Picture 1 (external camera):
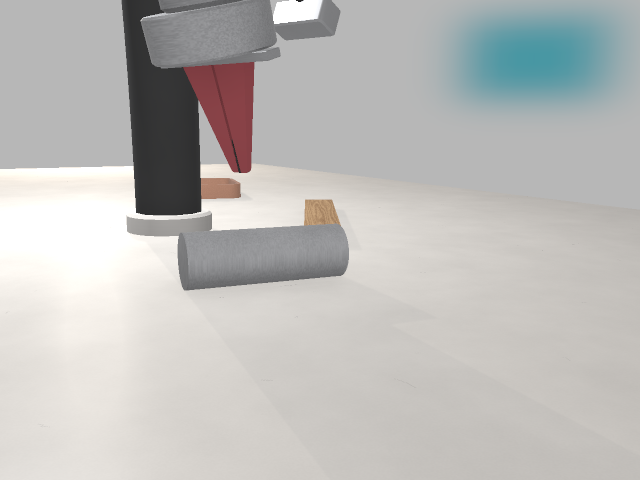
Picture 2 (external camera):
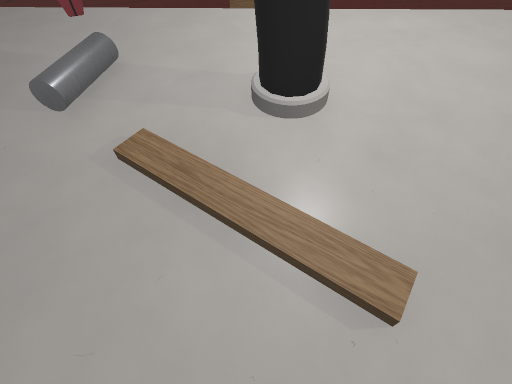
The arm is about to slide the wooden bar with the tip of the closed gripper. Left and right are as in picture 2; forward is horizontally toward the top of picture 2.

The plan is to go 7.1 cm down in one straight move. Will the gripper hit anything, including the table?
Yes.
